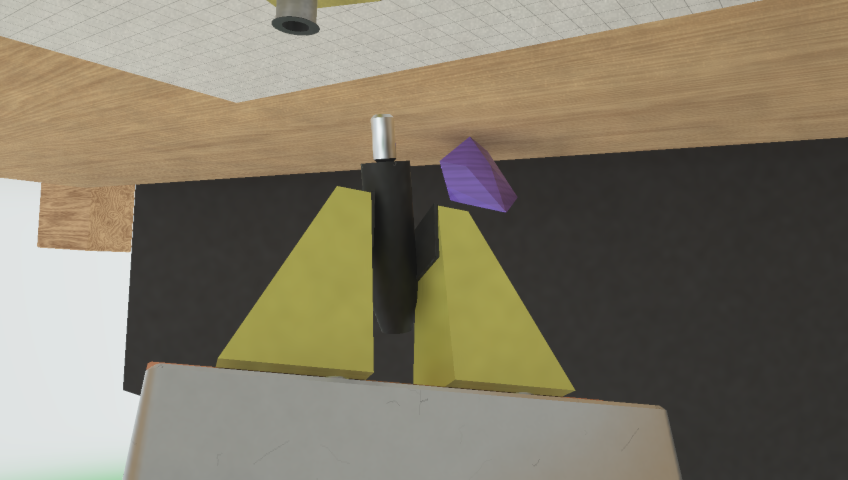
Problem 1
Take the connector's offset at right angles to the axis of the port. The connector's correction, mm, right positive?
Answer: -20 mm
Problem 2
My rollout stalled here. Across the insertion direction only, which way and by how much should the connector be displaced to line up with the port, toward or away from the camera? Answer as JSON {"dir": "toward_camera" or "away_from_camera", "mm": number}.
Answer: {"dir": "toward_camera", "mm": 8}
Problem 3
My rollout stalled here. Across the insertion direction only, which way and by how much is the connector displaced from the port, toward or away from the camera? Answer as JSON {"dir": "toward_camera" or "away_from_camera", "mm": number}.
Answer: {"dir": "away_from_camera", "mm": 8}
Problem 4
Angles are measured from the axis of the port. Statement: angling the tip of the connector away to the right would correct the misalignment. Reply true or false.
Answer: true
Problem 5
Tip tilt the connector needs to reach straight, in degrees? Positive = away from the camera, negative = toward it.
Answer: +7°
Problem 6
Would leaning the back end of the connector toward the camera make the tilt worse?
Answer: No
